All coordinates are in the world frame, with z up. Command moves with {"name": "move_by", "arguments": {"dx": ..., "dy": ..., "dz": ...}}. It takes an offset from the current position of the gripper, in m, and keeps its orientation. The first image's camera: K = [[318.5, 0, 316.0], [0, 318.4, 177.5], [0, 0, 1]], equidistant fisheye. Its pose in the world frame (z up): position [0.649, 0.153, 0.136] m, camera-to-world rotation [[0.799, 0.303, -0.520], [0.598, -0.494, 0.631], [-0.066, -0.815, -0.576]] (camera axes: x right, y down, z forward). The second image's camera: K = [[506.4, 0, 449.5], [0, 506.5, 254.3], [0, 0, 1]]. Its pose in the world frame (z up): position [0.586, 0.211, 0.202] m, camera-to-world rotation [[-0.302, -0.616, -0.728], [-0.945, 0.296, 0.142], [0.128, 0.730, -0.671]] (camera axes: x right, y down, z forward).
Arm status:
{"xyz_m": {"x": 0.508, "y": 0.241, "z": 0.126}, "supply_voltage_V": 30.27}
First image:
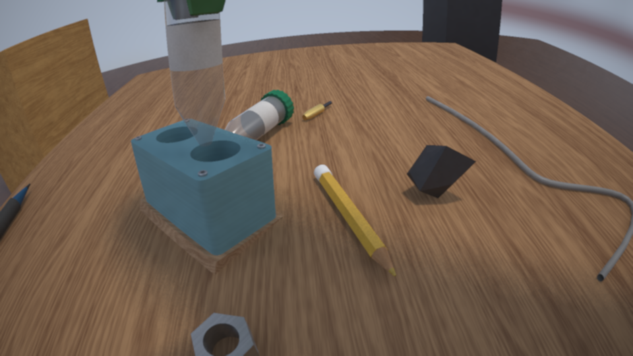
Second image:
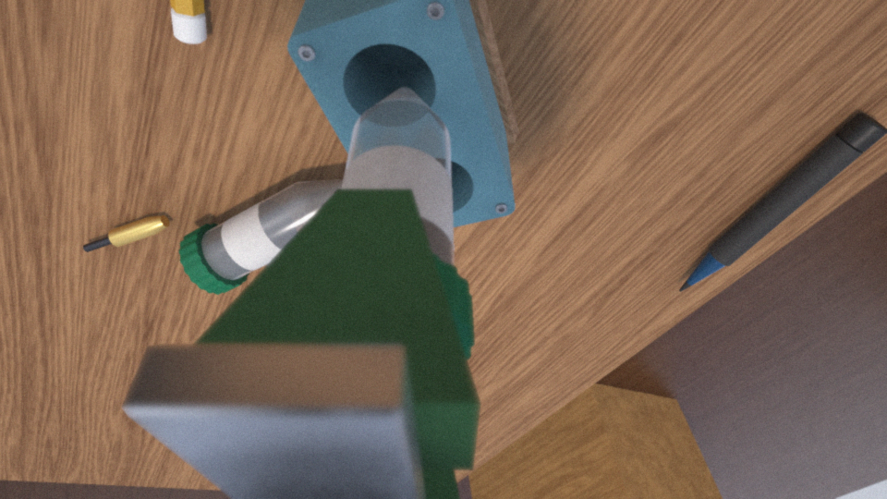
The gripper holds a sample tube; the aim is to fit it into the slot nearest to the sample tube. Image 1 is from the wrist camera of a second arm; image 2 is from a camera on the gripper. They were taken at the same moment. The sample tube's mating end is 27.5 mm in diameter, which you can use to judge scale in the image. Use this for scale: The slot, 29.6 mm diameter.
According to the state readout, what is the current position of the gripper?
{"x": 0.508, "y": 0.241, "z": 0.126}

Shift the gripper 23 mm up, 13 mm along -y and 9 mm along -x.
{"name": "move_by", "arguments": {"dx": -0.009, "dy": -0.013, "dz": 0.023}}
